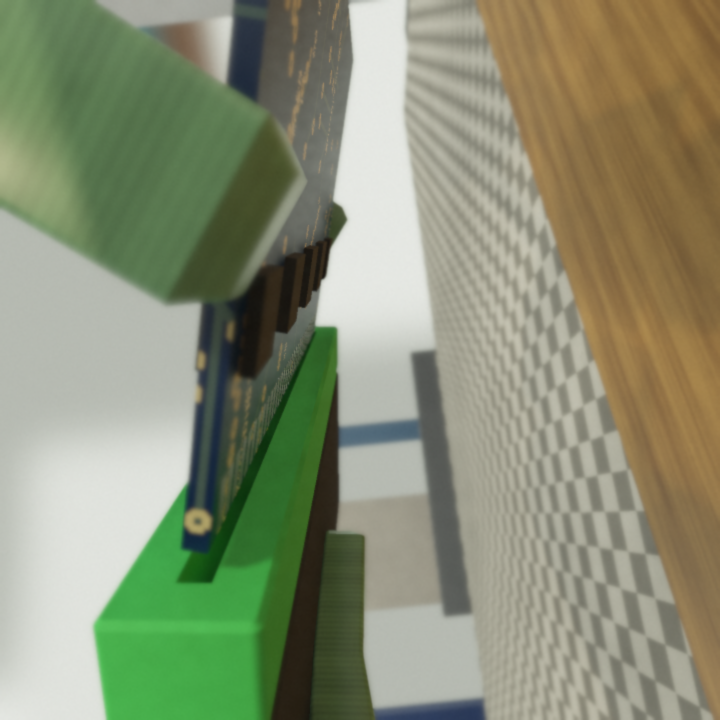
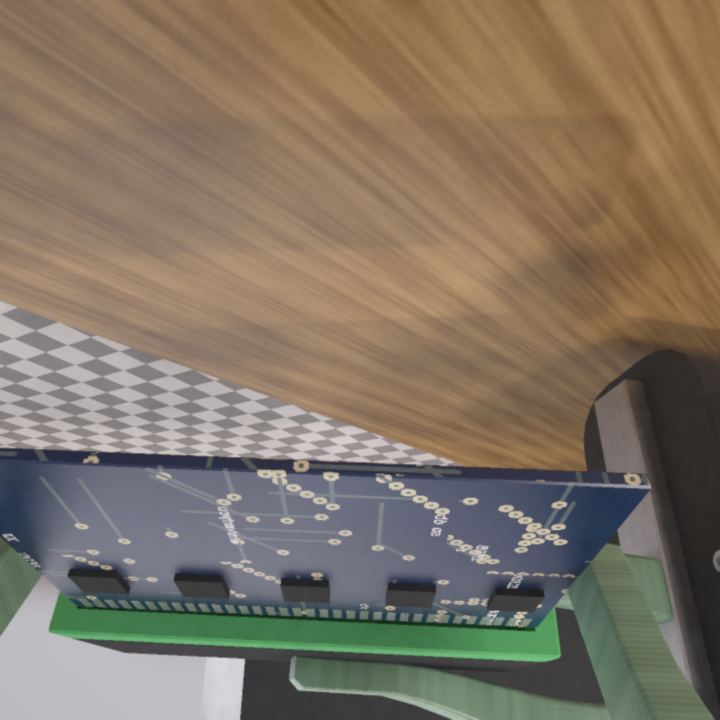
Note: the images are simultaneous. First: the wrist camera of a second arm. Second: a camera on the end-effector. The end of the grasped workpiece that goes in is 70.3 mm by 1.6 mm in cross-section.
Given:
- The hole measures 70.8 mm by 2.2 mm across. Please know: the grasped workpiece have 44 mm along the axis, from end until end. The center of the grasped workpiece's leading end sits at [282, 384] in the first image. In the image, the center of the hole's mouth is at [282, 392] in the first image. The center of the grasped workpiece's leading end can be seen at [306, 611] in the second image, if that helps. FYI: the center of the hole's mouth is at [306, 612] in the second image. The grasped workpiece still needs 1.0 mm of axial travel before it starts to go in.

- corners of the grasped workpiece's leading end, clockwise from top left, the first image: [305, 329], [314, 330], [213, 543], [187, 539]
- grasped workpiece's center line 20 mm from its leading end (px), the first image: [305, 209]
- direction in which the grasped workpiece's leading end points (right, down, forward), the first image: [-0.16, 0.96, 0.24]
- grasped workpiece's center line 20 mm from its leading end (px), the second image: [296, 561]
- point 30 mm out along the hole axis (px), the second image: [292, 572]
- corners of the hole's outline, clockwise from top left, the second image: [86, 593], [528, 616], [530, 631], [81, 608]
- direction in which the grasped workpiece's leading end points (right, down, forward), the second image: [-0.01, 0.65, 0.76]
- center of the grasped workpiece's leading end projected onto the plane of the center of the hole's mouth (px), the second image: [306, 612]
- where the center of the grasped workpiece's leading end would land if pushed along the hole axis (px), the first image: [282, 392]
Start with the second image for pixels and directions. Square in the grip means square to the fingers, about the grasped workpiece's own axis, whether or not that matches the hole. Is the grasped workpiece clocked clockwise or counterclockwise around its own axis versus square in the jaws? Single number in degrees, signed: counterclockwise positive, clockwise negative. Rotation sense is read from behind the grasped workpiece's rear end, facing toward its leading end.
0
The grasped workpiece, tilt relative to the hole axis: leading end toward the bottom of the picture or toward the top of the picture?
down
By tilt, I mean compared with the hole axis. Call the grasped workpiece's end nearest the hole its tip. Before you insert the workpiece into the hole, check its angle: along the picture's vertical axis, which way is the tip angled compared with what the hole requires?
Down
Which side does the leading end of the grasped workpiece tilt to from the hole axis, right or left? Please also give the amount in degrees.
right, 1°
